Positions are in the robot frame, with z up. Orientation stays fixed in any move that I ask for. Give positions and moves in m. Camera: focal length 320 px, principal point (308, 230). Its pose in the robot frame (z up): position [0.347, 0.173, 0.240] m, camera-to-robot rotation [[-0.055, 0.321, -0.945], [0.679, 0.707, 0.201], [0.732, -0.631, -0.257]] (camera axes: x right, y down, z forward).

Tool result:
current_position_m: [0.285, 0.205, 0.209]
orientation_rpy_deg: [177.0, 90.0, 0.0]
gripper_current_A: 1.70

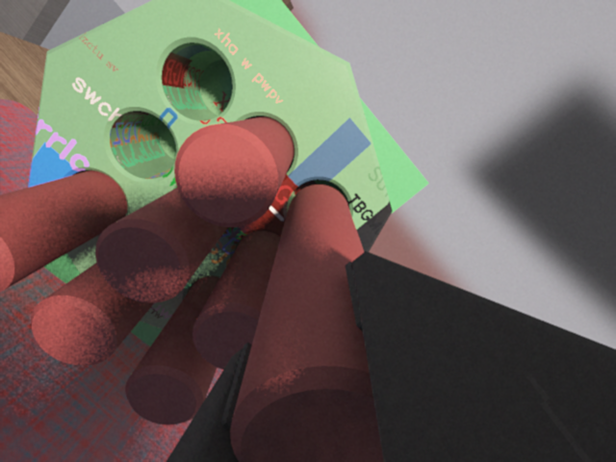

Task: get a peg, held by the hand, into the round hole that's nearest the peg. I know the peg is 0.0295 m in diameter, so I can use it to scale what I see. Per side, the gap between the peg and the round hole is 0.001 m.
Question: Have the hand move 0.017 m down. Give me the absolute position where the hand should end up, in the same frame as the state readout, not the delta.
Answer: [0.285, 0.205, 0.192]
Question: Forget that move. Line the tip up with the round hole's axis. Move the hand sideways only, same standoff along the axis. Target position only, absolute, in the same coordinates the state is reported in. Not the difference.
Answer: [0.285, 0.205, 0.209]
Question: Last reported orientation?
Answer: [177.0, 90.0, 0.0]
